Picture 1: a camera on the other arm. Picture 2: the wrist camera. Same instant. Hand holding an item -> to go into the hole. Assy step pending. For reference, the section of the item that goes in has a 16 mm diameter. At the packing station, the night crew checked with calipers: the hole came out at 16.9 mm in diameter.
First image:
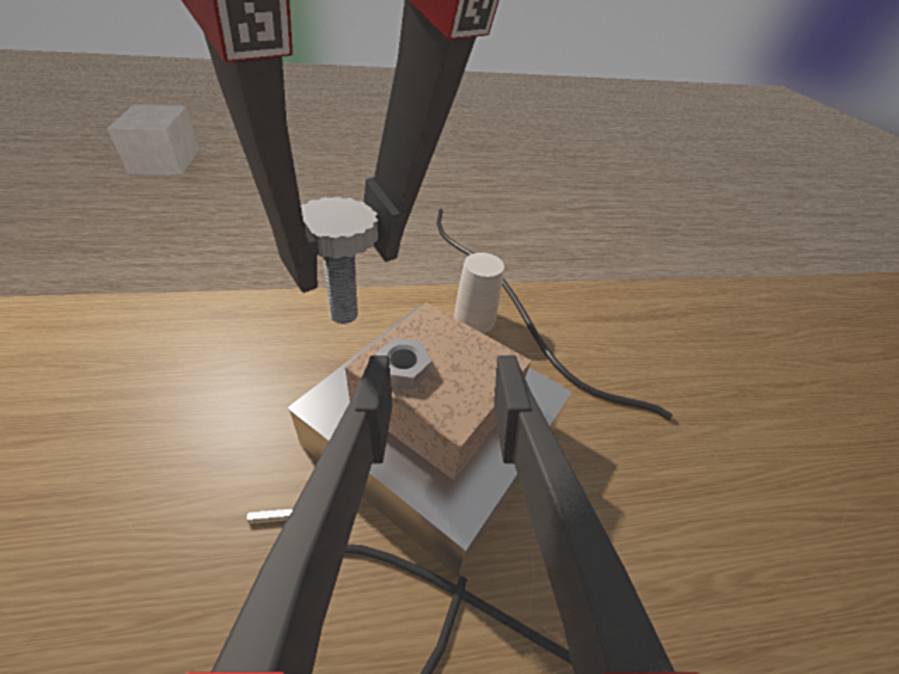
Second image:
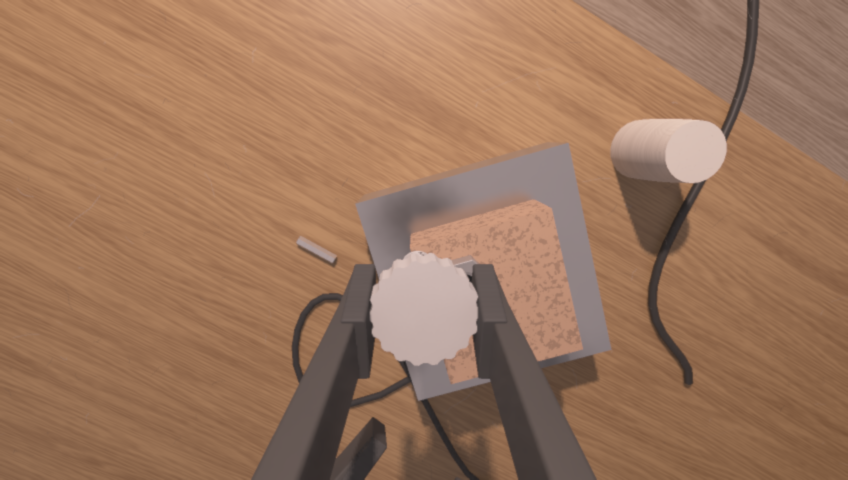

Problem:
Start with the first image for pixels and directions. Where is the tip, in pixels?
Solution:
[344, 315]
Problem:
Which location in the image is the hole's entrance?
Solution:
[403, 356]
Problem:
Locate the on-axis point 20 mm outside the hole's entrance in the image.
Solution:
[404, 333]
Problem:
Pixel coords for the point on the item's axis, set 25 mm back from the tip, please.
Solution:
[341, 279]
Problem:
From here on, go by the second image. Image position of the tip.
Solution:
[417, 266]
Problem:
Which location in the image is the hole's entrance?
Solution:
[464, 289]
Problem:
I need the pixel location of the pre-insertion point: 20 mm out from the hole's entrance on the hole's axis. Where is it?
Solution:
[468, 302]
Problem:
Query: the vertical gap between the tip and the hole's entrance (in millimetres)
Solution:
30.1
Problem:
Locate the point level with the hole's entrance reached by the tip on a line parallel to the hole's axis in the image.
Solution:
[417, 250]
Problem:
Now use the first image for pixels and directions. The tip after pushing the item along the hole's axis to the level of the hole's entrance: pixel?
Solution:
[348, 351]
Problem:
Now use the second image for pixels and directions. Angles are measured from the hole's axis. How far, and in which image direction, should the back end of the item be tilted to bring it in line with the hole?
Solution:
2° to the left
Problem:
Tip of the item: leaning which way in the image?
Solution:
Left
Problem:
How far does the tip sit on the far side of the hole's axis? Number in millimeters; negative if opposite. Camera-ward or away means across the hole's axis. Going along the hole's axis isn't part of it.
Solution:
-26.7
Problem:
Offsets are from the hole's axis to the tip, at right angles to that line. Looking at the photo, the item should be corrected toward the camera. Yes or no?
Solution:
No
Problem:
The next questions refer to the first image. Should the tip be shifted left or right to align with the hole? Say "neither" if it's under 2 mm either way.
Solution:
right
